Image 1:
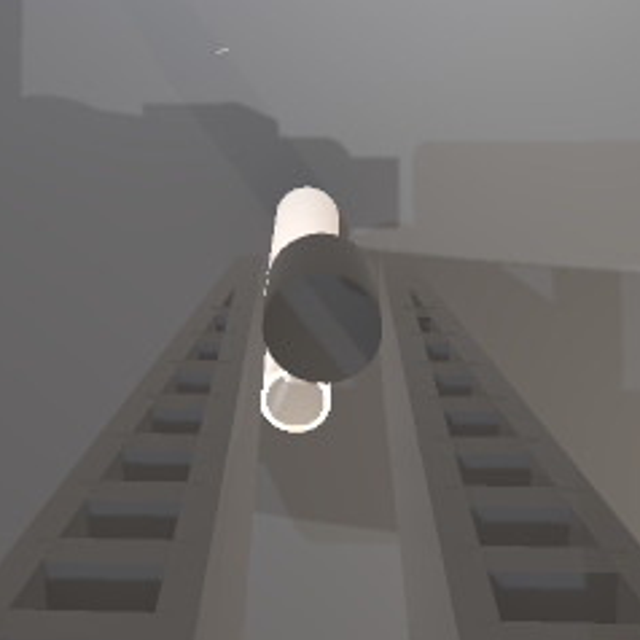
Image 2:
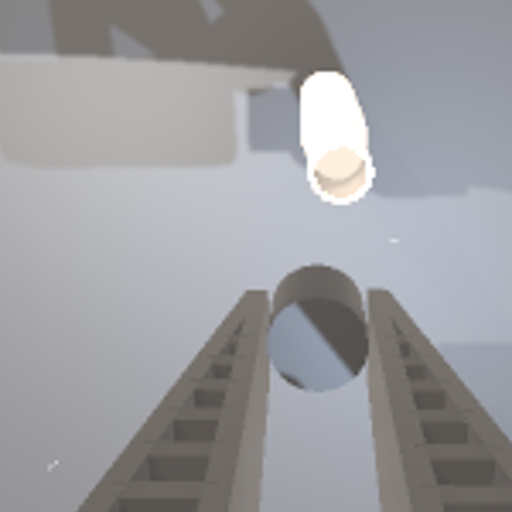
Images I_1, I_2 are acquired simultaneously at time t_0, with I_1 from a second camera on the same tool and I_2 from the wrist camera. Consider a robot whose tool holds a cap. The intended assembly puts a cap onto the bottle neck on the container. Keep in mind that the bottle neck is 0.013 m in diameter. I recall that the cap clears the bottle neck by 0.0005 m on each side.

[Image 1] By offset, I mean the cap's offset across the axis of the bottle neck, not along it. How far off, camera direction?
26 mm too close to the camera.
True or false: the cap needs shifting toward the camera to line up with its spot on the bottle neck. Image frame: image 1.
False
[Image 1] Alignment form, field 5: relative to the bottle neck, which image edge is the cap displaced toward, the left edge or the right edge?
Right edge
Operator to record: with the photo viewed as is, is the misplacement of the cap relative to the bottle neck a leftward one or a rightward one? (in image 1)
Rightward
